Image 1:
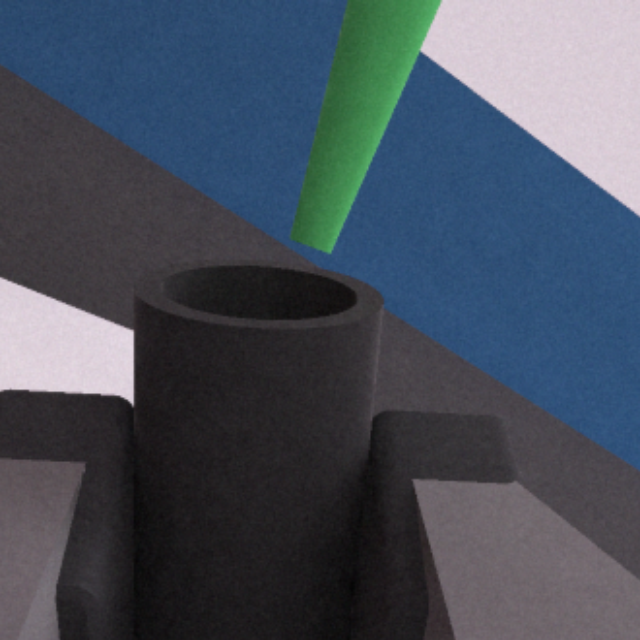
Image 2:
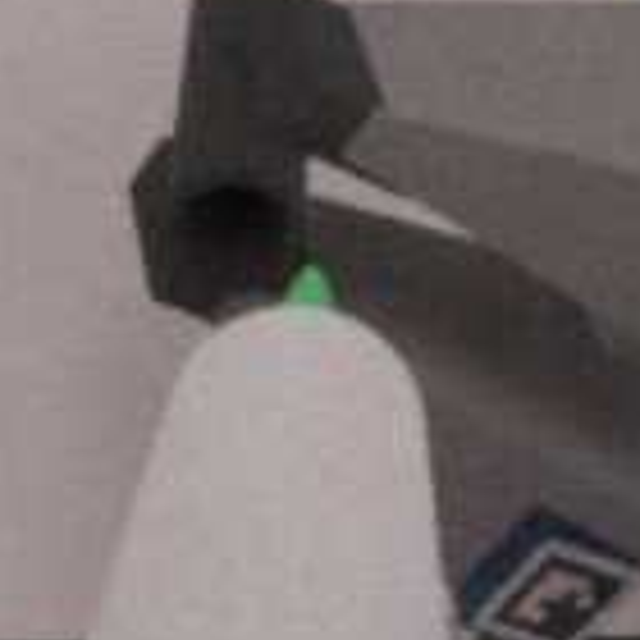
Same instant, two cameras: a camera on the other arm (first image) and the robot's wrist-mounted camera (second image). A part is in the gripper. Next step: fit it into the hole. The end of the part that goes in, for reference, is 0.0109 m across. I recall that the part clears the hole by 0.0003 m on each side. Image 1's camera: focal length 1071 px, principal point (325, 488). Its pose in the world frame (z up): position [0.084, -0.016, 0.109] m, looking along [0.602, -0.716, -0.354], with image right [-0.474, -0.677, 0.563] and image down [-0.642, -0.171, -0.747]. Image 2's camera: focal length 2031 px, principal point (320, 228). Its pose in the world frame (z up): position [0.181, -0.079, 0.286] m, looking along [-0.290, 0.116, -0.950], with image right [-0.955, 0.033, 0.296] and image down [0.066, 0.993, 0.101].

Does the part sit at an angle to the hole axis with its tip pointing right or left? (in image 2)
Right

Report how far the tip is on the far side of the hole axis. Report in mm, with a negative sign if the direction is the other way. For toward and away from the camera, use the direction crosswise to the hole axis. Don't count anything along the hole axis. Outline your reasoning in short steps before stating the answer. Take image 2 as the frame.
Image 2: tip at (311, 278), hole at (234, 234)
Image 1: tip at (309, 246), hole at (259, 290)
Let g be the gap along the axis, d the offset away from image 2's camera, and s the offset to the right in image 2
s ≈ 7.7 mm
In image 2 it looks 3.8 mm out along the axis: 0.52 g + 0.85 d - 0.03 s = 3.8
In image 1 it looks 2.3 mm out along the axis: 0.96 g - 0.14 d - 0.22 s = 2.3
Solving: g = 4.5 mm, d = 2.0 mm
Final answer: +2.0

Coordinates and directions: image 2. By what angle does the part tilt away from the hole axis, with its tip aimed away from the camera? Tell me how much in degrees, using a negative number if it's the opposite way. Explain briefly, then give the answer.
If it were straight, the part would be seen about 32° from end-on
It's seen about 13° from end-on
Its back end leans 32 - 13 = 19° closer to the camera, so its tip points farther from the camera
Final answer: +19

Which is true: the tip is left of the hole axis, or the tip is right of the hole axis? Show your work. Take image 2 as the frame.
Tip at (311, 278), hole at (234, 234)
Gap along the axis ≈ 4.5 mm
Pushed straight in, it lands at (311, 253)
Its miss has a component of 78.0 px right
Scale that way ≈ 10.12 px/mm
Offset = 78.0 / 10.12 = 7.7 mm
Final answer: Right

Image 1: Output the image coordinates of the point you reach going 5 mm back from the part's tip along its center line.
(343, 147)

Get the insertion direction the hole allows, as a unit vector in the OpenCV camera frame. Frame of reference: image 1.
[-0.07, 0.90, 0.43]

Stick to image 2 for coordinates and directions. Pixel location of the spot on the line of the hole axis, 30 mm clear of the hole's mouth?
(221, 414)

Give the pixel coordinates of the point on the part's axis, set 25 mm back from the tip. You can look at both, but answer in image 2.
(304, 341)

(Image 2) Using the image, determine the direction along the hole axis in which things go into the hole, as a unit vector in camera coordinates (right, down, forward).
[0.00, -0.52, 0.86]

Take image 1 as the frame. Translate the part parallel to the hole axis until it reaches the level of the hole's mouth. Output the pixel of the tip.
(304, 332)

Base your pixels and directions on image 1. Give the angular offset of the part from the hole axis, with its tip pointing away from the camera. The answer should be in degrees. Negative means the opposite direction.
-13

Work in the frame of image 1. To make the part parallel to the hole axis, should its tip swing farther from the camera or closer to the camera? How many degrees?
13 degrees farther

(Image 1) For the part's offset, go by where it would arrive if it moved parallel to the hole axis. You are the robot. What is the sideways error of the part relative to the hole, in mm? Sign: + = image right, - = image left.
+2.6 mm

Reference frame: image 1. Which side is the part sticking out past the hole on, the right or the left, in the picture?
right
